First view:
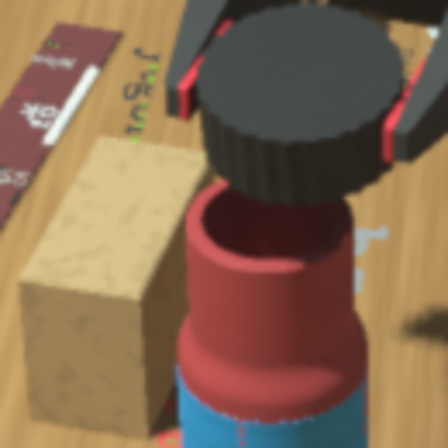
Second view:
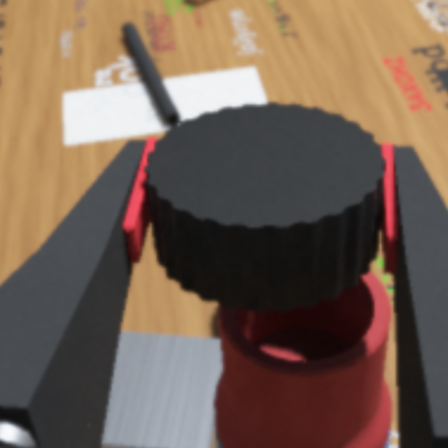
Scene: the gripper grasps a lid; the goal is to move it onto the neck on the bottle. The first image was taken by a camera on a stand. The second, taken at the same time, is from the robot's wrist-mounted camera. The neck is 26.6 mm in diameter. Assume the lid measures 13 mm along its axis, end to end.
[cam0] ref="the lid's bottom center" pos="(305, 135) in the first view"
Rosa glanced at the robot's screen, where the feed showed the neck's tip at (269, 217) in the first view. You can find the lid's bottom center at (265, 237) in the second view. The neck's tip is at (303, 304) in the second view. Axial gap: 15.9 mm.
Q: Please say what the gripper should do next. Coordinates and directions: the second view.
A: Swing the lid's top 8° closer to the camera, pivoting on its bottom. Shift the lid 5 mm right and 2 mm farther from the camera. Then slide it straight on.
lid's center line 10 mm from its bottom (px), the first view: (301, 86)
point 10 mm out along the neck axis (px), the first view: (268, 166)
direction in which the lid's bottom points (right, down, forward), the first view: [0.03, 0.75, 0.66]
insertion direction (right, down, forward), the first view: [-0.01, 0.83, 0.56]
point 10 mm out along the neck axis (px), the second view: (303, 258)
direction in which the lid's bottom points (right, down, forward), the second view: [0.06, 0.82, 0.56]
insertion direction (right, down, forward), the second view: [0.07, 0.74, 0.66]
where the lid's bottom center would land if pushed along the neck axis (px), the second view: (267, 311)
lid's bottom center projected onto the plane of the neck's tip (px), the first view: (306, 217)
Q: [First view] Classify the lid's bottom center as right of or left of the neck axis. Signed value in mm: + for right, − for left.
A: 6
